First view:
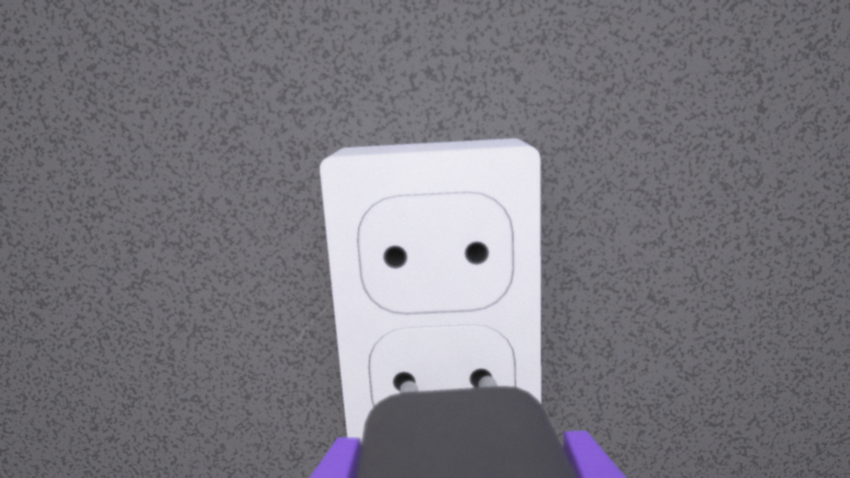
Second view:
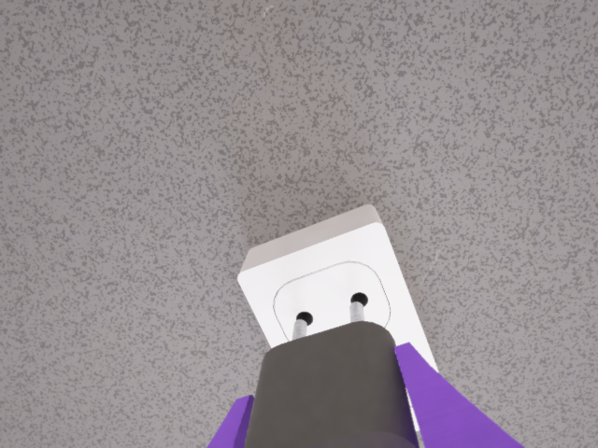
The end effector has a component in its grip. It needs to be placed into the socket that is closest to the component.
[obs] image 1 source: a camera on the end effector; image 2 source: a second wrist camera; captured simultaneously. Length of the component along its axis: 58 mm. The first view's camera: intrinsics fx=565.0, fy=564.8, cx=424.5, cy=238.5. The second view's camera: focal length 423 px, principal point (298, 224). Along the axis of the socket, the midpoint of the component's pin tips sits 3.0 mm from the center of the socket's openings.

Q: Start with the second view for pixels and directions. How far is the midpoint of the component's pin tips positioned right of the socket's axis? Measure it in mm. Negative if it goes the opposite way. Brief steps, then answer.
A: Tip at (327, 315), socket at (331, 309)
Gap along the axis ≈ 3.0 mm
Pushed straight in, it lands at (327, 311)
Its miss has a component of 4.0 px left
Scale that way ≈ 3.08 px/mm
Offset = 4.0 / 3.08 = 1.3 mm
Answer: -1.3
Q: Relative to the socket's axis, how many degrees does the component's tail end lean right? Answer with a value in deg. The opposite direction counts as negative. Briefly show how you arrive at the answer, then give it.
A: Tip at (327, 315)
30 mm back along its center line: (327, 384)
If it were straight, that would be at (330, 377)
The difference has a component of 3.2 px left
At about 3.97 px/mm, that's 3.2 / 3.97 = 0.8 mm
Its tail end leans asin(0.8 / 30) = 2° that way, so its tip points right
Answer: -2
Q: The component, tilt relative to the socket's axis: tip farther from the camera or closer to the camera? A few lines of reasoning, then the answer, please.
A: If it were straight, the component would be seen about 30° from end-on
It's seen about 35° from end-on
Its tail end leans 35 - 30 = 5° farther from the camera, so its tip points closer to the camera
Answer: closer
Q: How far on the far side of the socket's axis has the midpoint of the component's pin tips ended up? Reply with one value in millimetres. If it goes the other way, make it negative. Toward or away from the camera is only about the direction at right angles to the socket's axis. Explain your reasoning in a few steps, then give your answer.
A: The second view: tip at (327, 315), socket at (331, 309)
The first view: tip at (448, 386), socket at (442, 380)
Let g be the gap along the axis, d the offset away from the second view's camera, and s the offset to the right in the second view
s ≈ -1.3 mm
In the second view it looks 1.8 mm out along the axis: 0.49 g + 0.87 d + 0.01 s = 1.8
In the first view it looks 1.4 mm out along the axis: 0.48 g - 0.84 d - 0.26 s = 1.4
Solving: g = 3.0 mm, d = 0.4 mm
Answer: 0.4
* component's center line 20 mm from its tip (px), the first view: (455, 429)
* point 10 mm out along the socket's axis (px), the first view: (443, 402)
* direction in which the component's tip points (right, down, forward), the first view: [-0.03, -0.19, 0.98]
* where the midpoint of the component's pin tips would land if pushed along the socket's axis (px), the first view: (448, 380)
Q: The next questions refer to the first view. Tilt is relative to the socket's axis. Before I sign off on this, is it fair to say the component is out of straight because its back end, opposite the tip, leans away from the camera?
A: No
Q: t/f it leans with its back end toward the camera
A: true
